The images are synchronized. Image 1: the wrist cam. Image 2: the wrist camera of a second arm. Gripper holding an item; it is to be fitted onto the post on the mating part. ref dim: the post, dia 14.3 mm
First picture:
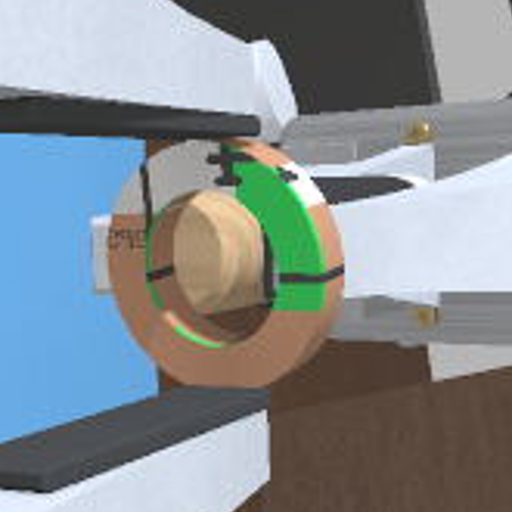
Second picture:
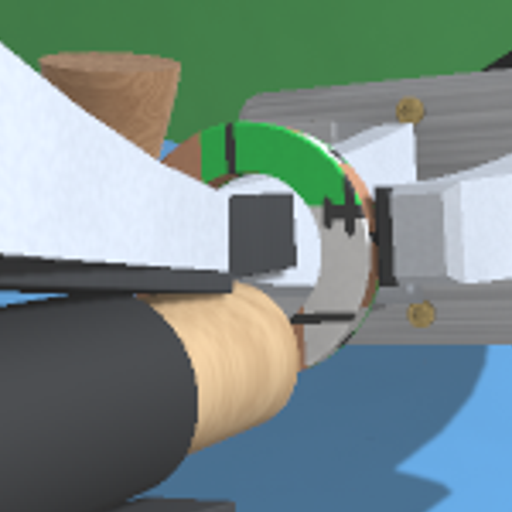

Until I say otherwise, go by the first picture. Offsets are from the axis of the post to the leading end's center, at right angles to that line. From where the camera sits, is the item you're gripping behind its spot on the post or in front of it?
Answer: In front
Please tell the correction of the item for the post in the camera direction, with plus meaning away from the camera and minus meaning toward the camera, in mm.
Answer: +9.5 mm
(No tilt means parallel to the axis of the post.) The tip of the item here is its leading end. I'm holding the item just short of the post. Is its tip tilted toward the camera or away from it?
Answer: Toward the camera.
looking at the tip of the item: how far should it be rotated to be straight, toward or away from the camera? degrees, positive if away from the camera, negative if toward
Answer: +4°
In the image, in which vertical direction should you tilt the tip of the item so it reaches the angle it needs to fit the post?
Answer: Down
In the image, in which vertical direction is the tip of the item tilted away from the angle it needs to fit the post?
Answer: Up
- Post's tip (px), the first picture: [176, 254]
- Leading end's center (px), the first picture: [236, 259]
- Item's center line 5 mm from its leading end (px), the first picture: [209, 269]
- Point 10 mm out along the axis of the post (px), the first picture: [122, 261]
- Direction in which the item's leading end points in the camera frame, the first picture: [0.46, -0.14, 0.88]
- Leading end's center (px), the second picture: [244, 252]
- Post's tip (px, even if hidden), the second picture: [238, 353]
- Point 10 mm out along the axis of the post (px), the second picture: [284, 339]
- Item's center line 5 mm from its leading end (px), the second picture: [262, 251]
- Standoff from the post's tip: 3.4 mm
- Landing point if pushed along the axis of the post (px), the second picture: [227, 255]
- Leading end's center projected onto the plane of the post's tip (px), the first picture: [252, 257]
